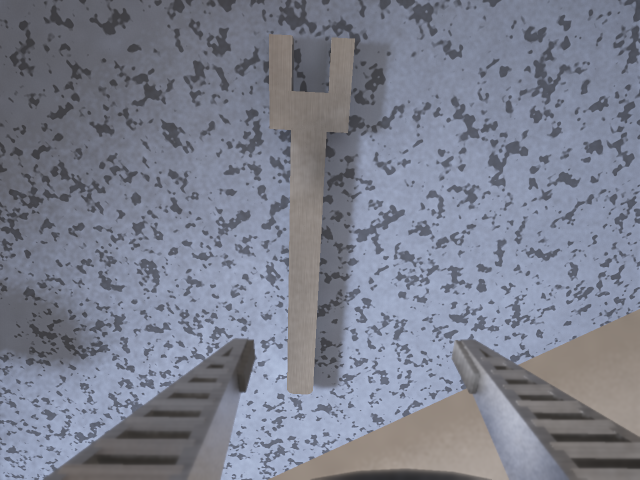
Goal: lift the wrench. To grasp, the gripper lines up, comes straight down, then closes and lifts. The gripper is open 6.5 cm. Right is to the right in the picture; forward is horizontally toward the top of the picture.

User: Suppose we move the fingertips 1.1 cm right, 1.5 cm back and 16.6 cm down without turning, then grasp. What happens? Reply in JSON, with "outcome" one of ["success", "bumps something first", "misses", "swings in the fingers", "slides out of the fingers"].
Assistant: {"outcome": "bumps something first"}

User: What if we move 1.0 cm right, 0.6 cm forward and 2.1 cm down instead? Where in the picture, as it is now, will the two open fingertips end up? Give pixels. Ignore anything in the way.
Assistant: (290, 297) and (460, 298)

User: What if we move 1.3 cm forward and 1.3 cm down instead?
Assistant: (259, 293) and (444, 294)
